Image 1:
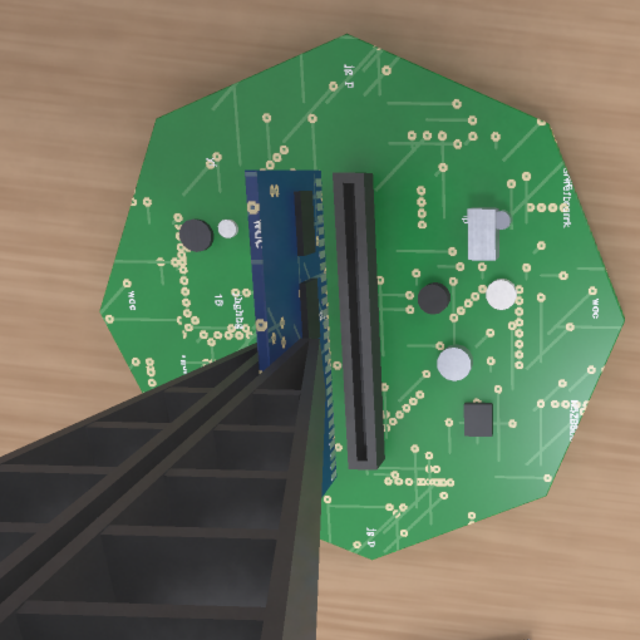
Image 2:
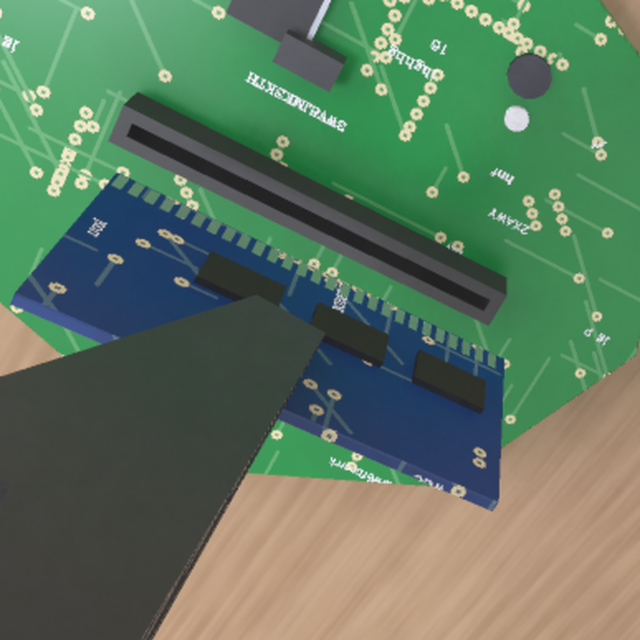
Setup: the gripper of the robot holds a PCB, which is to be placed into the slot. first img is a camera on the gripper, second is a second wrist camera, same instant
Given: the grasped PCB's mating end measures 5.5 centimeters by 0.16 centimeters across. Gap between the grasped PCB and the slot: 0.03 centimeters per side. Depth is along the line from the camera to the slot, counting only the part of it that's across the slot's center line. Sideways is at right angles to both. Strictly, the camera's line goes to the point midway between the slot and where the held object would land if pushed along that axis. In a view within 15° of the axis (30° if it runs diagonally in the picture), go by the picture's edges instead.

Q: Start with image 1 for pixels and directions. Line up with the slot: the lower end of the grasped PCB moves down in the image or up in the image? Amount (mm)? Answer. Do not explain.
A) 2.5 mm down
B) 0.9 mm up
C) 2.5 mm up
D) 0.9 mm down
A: A
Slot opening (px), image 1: (355, 327)
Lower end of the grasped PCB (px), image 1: (325, 329)
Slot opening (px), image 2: (318, 222)
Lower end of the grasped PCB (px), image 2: (320, 275)
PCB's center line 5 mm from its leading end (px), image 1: (317, 335)
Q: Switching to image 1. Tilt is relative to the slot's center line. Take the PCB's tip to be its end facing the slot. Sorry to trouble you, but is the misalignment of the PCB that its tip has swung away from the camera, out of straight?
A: Yes
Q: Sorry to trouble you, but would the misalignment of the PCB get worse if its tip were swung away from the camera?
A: Yes
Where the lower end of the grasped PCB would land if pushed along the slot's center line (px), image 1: (352, 314)
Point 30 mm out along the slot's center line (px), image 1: (305, 358)
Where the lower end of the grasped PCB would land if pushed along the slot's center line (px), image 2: (336, 227)
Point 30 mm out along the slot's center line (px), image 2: (285, 309)
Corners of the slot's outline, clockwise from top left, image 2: (133, 123), (489, 299), (482, 310), (127, 137)
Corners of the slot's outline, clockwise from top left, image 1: (342, 184), (354, 184), (367, 460), (356, 459)
